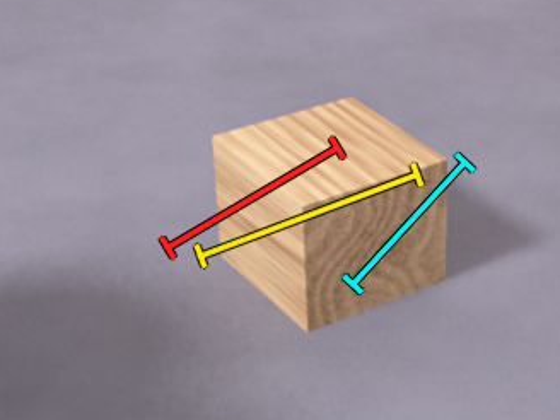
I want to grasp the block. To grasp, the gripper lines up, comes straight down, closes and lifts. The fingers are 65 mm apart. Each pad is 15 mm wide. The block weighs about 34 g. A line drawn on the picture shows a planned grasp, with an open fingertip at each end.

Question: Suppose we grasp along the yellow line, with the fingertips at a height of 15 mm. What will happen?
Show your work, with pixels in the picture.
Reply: Open fingertips: [200, 256] and [417, 174]
Way in: clear.
The fingers overlap it by 19 mm from their tips.
Width at the pads: 40 mm
Once gripped, the pads press on it head-on.
Weight: about 34 g
Center of mass: [330, 209], 4 mm horizontally from the middle of where it's gripped
The pads can hold that.
Answer: It's held firmly, and lifts cleanly.
